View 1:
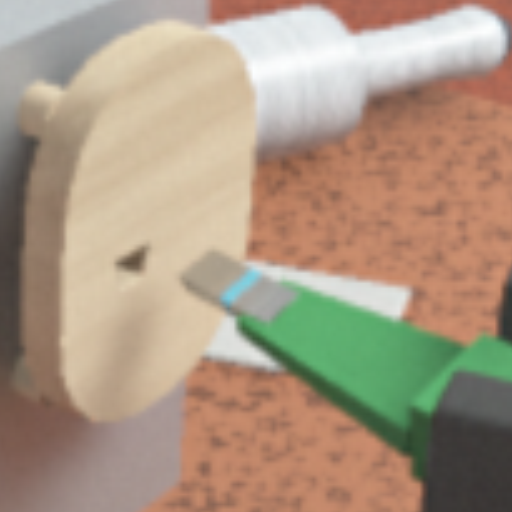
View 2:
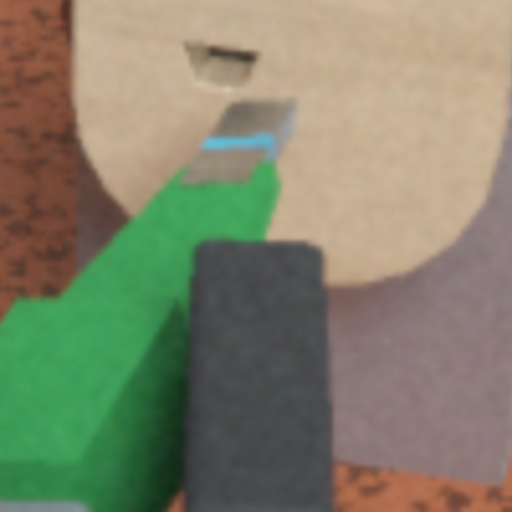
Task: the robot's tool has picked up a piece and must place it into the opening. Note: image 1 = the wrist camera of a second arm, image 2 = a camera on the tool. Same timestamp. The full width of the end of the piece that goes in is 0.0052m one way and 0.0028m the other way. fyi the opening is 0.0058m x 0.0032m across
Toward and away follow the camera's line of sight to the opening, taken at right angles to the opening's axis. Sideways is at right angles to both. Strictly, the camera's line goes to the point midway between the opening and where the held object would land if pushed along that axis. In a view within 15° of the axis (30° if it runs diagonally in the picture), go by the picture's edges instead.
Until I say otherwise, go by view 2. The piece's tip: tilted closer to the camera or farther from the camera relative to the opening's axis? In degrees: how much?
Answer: Closer, 6 degrees
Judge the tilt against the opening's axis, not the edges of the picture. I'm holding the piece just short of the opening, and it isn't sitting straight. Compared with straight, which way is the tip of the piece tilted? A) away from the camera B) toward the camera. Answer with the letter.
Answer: B
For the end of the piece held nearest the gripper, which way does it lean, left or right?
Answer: left
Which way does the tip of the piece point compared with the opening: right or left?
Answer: Right
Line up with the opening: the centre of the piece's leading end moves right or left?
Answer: Left
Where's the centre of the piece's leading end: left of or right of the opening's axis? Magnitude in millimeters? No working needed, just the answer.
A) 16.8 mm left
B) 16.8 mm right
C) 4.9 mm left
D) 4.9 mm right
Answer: D
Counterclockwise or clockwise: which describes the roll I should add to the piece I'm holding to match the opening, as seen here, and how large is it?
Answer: Clockwise, 16°.
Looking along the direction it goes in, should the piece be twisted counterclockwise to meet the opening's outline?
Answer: No.
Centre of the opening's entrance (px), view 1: (132, 267)
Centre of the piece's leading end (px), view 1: (195, 271)
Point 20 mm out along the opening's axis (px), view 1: (306, 331)
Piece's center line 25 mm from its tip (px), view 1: (400, 380)
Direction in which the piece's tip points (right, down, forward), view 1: [-0.76, -0.40, 0.51]
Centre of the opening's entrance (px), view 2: (219, 68)
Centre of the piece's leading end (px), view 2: (269, 115)
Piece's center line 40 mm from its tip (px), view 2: (57, 457)
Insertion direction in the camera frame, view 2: [0.25, -0.30, 0.92]
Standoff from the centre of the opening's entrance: 4.2 mm
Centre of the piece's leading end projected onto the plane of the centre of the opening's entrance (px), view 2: (282, 89)
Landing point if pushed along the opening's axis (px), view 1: (160, 259)
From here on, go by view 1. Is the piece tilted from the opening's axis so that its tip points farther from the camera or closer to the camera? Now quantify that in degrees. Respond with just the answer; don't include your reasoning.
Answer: Farther, 2 degrees
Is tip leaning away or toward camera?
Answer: away
